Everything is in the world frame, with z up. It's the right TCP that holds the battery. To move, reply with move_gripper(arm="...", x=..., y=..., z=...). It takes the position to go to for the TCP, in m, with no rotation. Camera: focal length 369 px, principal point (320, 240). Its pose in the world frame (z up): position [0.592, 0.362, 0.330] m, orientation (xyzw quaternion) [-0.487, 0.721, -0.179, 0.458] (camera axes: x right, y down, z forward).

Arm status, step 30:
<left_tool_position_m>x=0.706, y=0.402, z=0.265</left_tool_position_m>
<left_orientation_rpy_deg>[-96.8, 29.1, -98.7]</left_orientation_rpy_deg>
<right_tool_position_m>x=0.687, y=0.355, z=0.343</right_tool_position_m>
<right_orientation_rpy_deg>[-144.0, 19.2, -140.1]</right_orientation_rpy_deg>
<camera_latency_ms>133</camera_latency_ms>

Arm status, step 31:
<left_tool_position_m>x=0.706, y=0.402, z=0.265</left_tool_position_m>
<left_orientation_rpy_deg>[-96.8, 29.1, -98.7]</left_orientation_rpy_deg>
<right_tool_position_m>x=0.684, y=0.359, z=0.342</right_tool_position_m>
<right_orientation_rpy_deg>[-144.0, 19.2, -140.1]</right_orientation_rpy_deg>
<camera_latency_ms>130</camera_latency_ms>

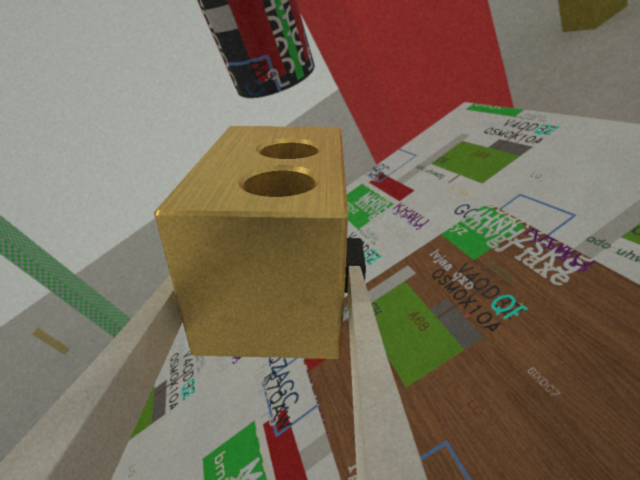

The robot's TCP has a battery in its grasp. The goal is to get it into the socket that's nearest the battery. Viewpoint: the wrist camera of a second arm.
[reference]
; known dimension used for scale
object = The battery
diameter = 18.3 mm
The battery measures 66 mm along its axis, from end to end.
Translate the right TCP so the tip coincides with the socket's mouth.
move_gripper(arm="right", x=0.690, y=0.373, z=0.319)
